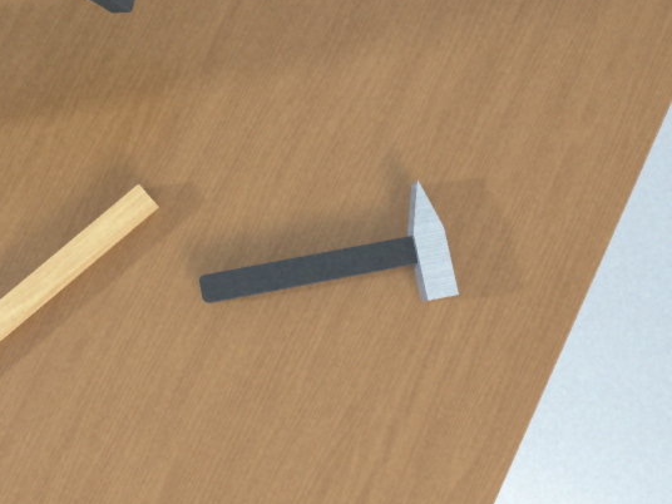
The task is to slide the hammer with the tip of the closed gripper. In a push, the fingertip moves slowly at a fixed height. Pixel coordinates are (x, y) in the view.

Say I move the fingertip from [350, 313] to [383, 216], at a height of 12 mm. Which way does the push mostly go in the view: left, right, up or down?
up

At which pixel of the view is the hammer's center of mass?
[416, 253]

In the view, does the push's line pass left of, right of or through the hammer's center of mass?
Left of it

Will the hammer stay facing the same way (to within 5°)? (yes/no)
no
